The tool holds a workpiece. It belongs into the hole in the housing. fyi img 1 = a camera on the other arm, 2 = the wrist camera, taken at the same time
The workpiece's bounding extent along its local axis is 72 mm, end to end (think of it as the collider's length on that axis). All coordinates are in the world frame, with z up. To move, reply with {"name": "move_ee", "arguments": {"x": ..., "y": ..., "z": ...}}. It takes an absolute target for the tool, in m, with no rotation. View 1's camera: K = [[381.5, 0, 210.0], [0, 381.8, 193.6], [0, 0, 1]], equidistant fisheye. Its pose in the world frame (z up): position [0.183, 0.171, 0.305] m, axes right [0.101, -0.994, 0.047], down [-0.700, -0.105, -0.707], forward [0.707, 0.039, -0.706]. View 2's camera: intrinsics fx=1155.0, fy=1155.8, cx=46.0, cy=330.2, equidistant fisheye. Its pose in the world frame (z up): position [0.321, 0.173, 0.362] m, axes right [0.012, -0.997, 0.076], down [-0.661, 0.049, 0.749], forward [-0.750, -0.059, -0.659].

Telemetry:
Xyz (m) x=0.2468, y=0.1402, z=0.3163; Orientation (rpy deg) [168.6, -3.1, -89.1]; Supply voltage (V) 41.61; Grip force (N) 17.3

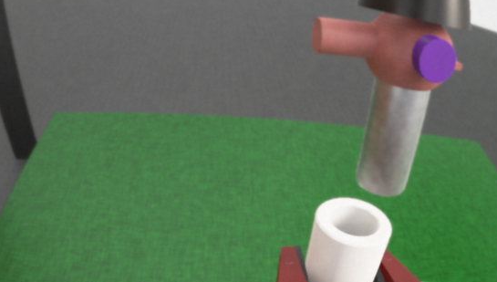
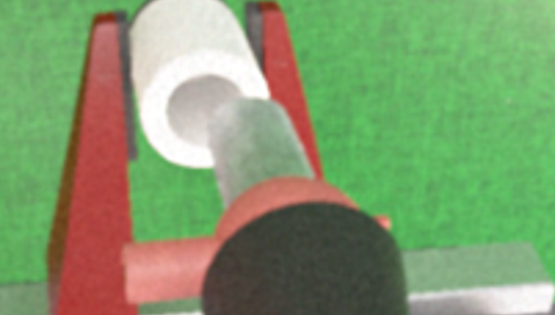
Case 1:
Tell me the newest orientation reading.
[168.6, -3.1, -89.1]

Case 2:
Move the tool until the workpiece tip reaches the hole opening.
{"name": "move_ee", "arguments": {"x": 0.2438, "y": 0.1436, "z": 0.3083}}
